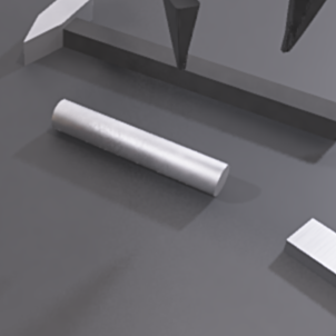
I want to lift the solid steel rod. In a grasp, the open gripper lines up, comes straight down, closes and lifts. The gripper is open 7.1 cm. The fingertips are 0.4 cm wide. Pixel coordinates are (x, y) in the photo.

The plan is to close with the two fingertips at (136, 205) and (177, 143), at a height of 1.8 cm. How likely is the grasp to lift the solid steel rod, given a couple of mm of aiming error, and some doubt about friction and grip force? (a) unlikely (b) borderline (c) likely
a
